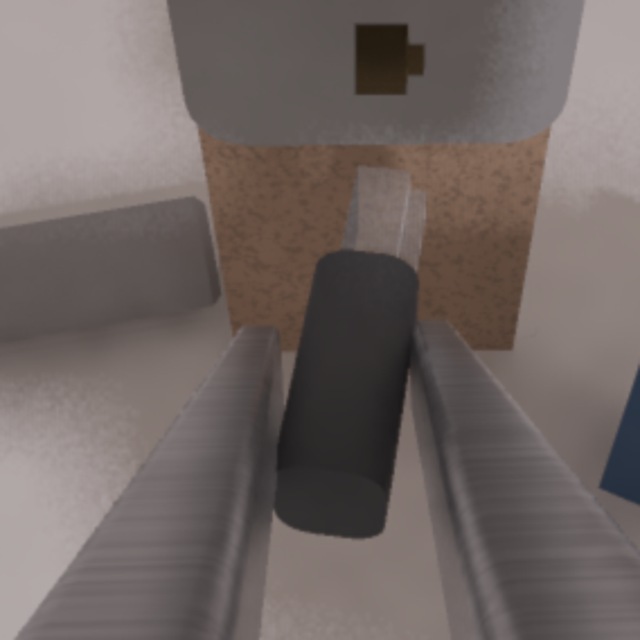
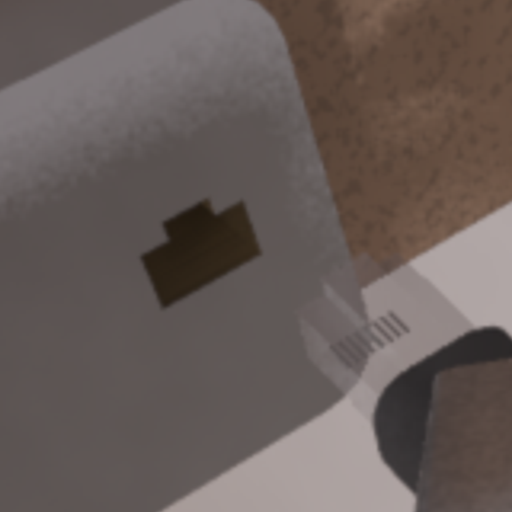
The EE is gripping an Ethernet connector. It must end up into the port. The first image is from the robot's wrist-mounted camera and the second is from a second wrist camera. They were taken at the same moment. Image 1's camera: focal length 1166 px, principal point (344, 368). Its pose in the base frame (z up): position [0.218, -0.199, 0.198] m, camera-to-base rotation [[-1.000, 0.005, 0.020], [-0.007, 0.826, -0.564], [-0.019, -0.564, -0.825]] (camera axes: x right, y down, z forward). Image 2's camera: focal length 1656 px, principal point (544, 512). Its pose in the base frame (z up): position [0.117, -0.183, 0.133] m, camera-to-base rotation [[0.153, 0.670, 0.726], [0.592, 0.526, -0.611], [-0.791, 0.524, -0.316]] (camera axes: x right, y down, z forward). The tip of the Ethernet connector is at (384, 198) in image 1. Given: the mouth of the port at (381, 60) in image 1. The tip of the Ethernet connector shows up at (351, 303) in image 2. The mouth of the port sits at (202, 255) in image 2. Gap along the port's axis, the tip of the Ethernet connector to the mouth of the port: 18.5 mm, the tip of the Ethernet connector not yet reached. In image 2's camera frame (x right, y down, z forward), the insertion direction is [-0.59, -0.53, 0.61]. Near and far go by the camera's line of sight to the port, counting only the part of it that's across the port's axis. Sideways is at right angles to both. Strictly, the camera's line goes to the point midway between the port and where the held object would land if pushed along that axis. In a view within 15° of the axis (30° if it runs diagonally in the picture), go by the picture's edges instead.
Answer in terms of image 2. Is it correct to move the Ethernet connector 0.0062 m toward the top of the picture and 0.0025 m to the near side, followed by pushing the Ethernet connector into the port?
Not yet. That move goes the wrong way. Swing the Ethernet connector's back end 3° toward the top of the picture and 8° to the near side, pivoting on its tip. Move the Ethernet connector 0.0062 m toward the bottom of the picture and 0.0025 m to the near side. Then push it straight in.
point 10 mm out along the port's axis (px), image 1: (382, 113)
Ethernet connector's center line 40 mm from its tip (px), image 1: (335, 468)
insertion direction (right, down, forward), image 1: [0.01, -0.83, 0.56]
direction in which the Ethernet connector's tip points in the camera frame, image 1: [0.15, -0.82, 0.55]
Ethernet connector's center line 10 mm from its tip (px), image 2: (410, 362)
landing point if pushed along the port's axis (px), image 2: (258, 222)
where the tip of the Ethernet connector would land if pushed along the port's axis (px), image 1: (382, 98)
